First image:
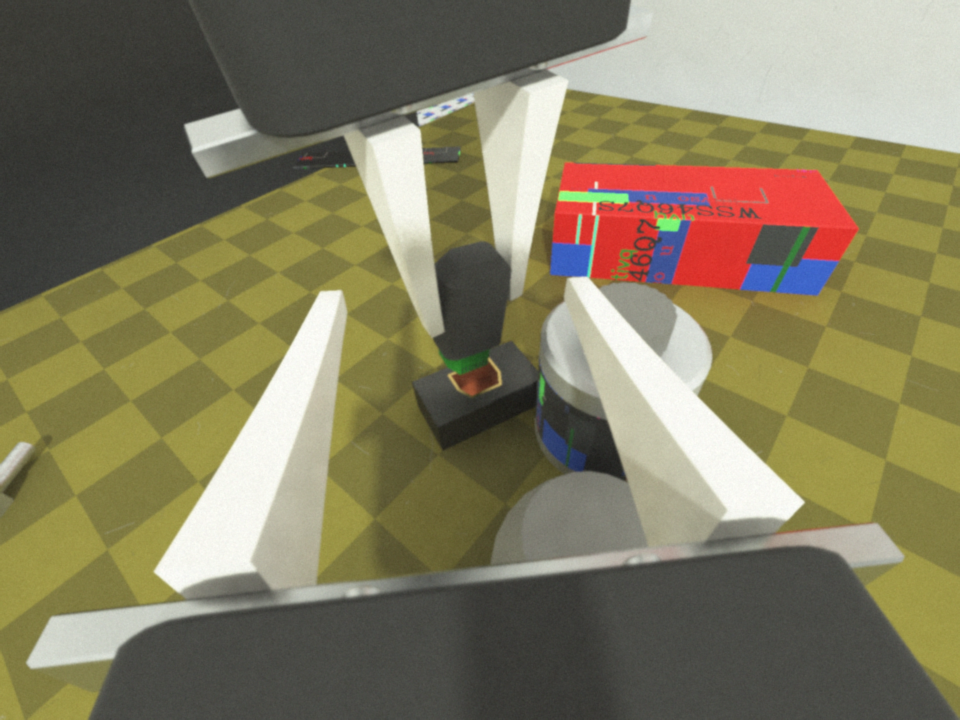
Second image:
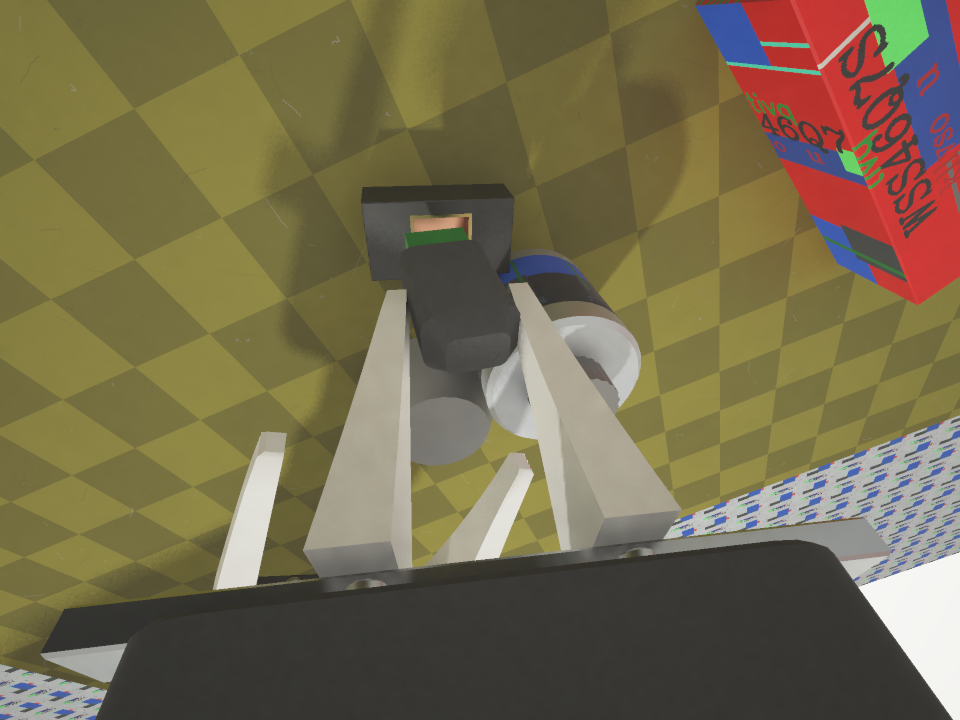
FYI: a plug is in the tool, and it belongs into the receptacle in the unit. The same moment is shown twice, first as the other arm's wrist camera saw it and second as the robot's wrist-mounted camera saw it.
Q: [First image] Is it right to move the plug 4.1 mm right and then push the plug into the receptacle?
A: No. Swing the plug's tail end 7.3 degrees left and 2.2 degrees farther from the camera, pivoting on its tip. Then make that move, and push it straight in.
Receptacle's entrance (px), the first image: [477, 378]
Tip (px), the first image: [465, 358]
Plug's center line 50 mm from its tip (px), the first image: [473, 258]
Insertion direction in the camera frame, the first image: [0.06, 0.69, 0.72]
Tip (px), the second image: [434, 250]
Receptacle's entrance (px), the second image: [442, 239]
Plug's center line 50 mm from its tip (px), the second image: [476, 348]
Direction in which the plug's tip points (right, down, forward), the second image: [-0.28, -0.66, 0.70]
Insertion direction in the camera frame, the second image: [-0.18, -0.60, 0.78]
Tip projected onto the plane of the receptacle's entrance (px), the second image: [431, 235]
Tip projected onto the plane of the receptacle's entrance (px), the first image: [468, 379]
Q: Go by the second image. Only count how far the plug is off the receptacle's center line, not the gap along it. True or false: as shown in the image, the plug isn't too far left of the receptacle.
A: False
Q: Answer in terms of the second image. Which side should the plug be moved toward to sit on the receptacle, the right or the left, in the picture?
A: right
